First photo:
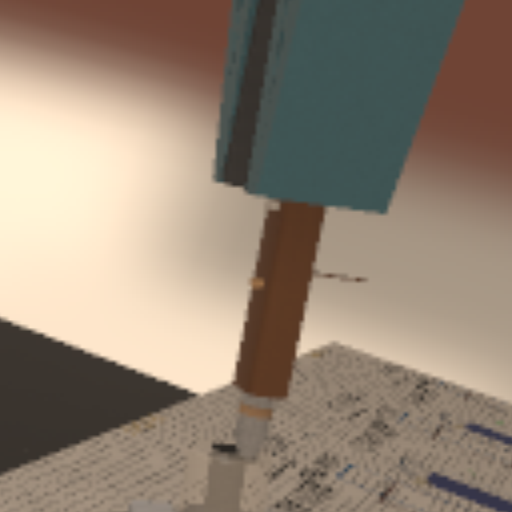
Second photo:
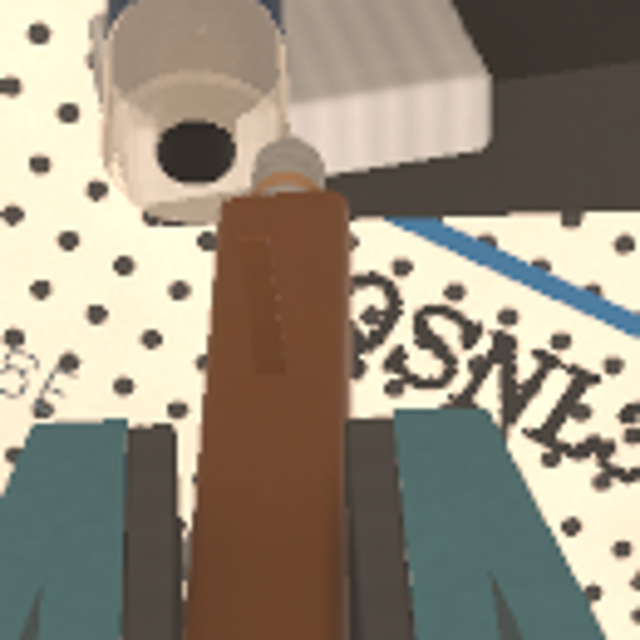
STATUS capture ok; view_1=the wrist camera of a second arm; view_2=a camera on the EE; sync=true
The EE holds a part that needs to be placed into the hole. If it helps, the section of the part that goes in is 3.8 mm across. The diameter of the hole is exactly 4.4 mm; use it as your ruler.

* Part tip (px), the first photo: (246, 456)
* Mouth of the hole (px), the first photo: (229, 448)
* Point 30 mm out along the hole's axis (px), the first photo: (262, 210)
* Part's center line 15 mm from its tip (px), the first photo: (270, 335)
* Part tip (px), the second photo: (289, 148)
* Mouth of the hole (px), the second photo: (195, 153)
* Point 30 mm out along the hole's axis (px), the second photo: (197, 551)
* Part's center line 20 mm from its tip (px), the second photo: (279, 374)
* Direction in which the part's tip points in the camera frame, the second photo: [0.05, -0.54, 0.84]
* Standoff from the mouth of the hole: 0.7 mm
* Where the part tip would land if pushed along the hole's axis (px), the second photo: (289, 140)
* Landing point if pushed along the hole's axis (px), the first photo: (245, 461)
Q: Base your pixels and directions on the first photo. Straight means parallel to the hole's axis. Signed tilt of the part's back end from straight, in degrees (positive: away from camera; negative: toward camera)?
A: +4.2°
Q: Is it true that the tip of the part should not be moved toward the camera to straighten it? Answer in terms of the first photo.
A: Yes
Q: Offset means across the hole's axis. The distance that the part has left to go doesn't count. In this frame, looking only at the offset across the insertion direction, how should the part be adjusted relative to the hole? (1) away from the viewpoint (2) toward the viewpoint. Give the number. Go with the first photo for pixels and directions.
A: 1
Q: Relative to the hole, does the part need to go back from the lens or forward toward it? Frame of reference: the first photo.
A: Back from the lens, 4.6 mm.
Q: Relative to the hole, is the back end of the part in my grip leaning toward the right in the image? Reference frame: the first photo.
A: Yes
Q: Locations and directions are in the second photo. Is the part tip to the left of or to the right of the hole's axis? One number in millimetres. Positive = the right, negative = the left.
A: 5.0
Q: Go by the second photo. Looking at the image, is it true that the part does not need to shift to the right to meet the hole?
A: Yes
